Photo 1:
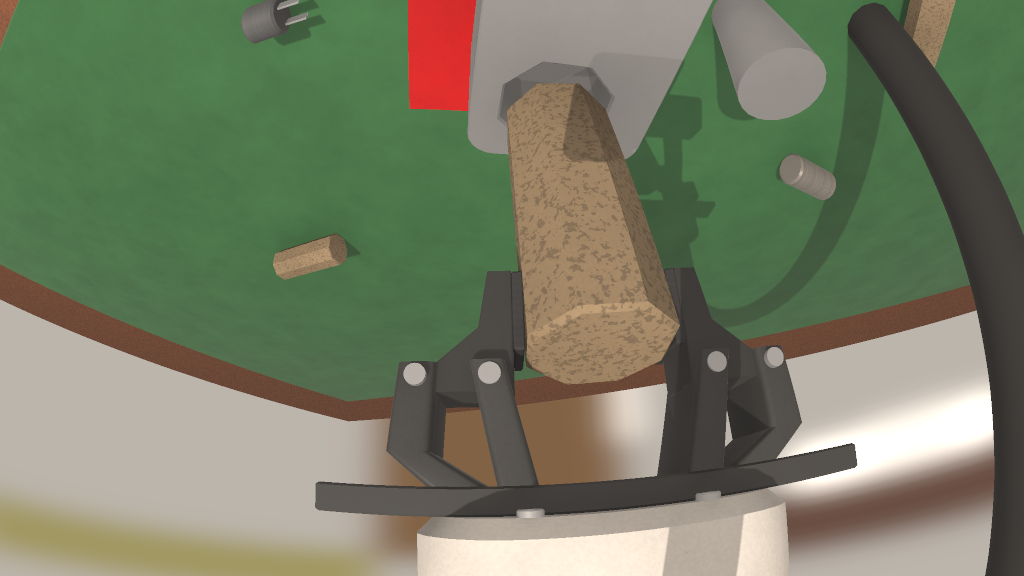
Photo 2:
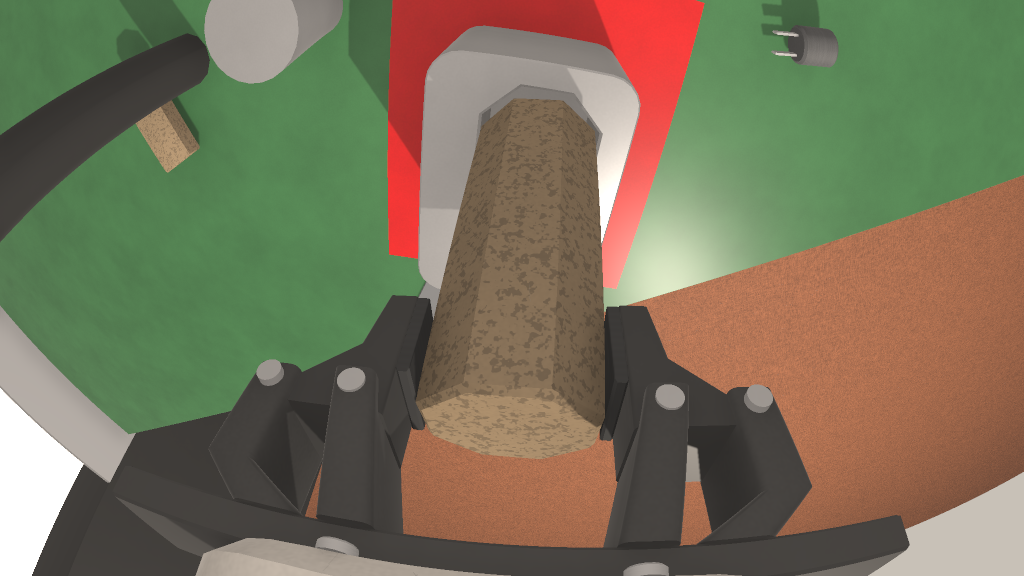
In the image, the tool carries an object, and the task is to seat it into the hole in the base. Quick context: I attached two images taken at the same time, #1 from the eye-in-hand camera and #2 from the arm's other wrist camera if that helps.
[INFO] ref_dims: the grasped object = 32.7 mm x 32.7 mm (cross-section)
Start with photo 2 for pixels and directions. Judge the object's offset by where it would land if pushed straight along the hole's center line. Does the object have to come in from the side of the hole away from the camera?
No
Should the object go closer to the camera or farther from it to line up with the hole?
Farther
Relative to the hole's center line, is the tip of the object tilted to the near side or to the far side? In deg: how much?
12° to the near side
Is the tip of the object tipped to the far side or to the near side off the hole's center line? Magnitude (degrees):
12° to the near side
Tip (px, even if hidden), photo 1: [555, 123]
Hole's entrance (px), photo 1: [555, 107]
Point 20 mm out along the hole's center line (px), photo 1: [560, 149]
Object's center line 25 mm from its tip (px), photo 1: [565, 168]
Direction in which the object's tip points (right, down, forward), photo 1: [-0.06, -0.80, 0.60]
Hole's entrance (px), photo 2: [537, 146]
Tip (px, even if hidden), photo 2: [537, 144]
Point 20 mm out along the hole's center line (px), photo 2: [535, 173]
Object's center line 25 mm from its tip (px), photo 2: [532, 198]
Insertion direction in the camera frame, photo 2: [0.07, -0.65, 0.76]
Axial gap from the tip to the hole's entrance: 5.5 mm
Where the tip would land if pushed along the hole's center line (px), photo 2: [538, 138]
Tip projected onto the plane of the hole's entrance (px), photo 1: [553, 112]
